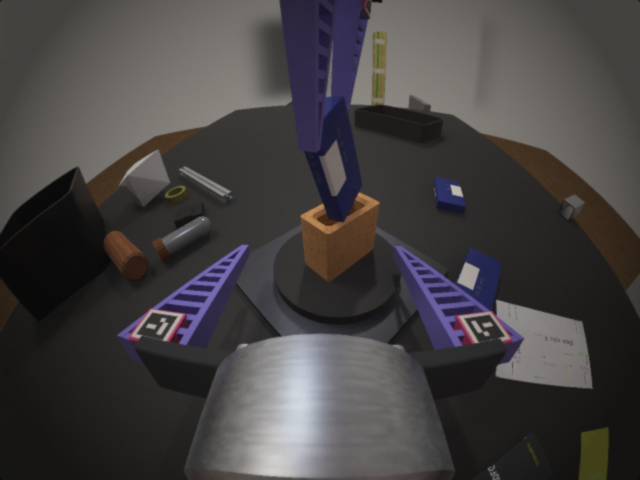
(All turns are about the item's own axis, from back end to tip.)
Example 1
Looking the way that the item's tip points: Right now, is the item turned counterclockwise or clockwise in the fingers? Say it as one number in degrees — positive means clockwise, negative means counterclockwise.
12
